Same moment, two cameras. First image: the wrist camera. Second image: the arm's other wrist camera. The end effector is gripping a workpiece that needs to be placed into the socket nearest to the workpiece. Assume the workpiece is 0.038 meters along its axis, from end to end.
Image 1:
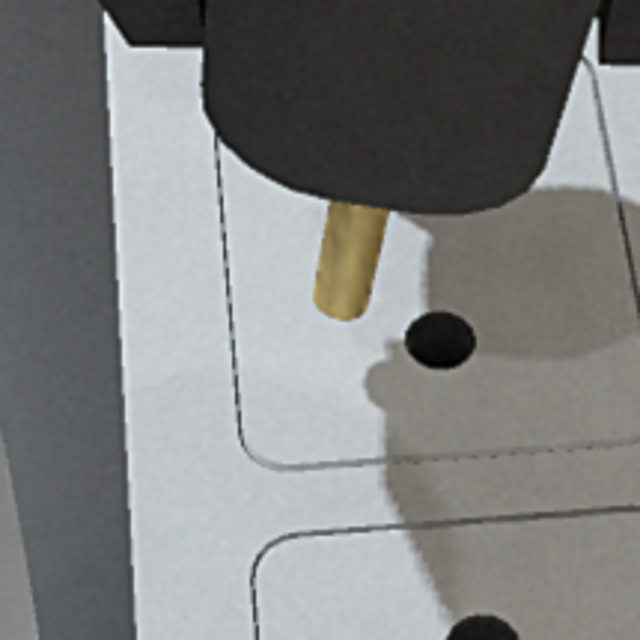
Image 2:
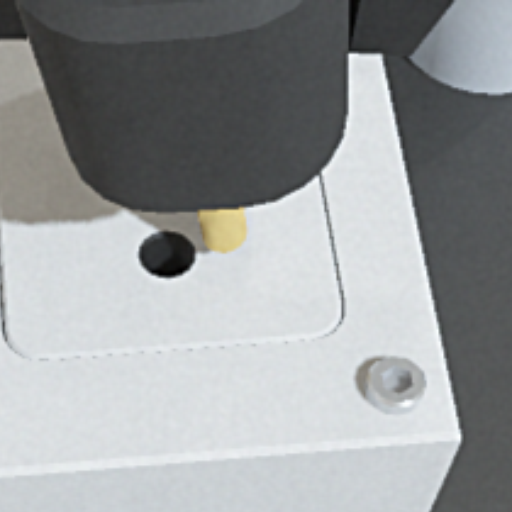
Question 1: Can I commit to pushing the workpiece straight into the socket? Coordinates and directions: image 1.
No. Tilt the workpiece's rear end 9° left and 7° toward the camera, pivoting on its tip. Roll it 8° counterclockwise, as seen from its rear end. Shift the workpiece 6.7 mm right and 0.5 mm away from the camera. Then guide it straight in.
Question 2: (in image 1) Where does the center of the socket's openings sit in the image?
(426, 243)
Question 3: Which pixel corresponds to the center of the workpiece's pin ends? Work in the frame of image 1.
(343, 215)
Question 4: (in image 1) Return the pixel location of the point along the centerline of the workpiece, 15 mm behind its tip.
(376, 48)
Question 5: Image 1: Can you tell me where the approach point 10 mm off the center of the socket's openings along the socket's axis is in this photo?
(432, 151)
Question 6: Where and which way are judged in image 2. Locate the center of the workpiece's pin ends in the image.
(226, 148)
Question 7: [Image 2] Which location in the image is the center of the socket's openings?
(157, 176)
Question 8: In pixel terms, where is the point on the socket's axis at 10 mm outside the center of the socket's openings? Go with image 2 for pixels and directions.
(158, 99)
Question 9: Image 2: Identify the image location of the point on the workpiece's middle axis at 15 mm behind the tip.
(209, 39)
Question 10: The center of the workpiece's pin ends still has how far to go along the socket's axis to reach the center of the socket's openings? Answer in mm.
3.5 mm
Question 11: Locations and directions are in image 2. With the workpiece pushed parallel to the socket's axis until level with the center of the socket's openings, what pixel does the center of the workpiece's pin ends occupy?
(224, 174)
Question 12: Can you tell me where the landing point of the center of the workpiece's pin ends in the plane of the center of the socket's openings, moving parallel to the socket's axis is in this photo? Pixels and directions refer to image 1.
(344, 246)
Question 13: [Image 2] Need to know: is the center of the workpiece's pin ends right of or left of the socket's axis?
right
